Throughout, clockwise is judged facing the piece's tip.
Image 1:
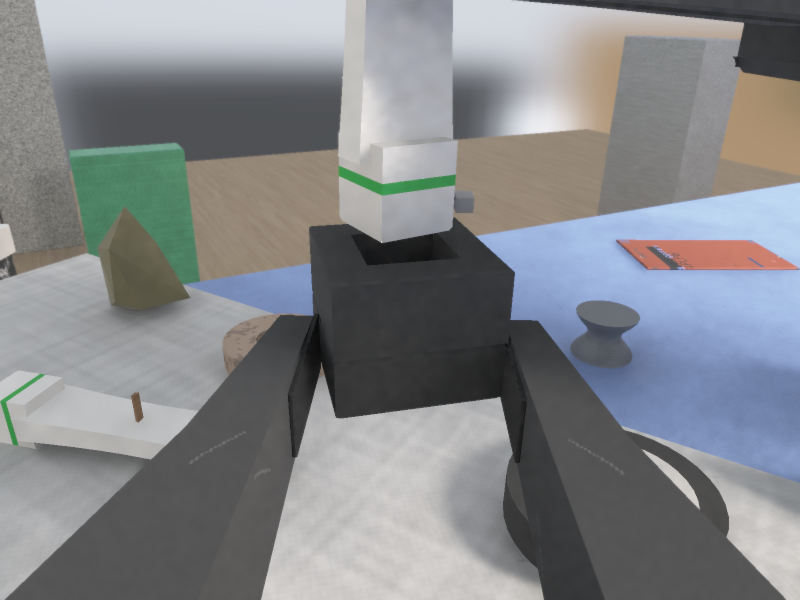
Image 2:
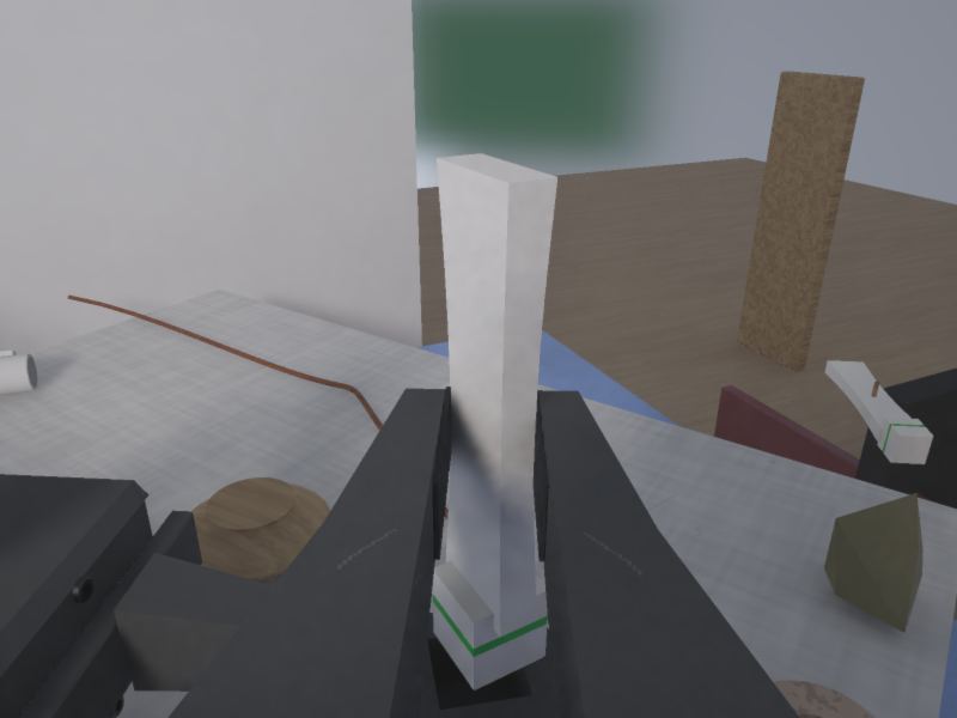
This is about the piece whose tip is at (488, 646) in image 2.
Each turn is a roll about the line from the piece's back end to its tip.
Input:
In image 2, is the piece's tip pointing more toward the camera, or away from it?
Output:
away
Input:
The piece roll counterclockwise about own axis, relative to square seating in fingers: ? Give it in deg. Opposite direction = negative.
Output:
-31
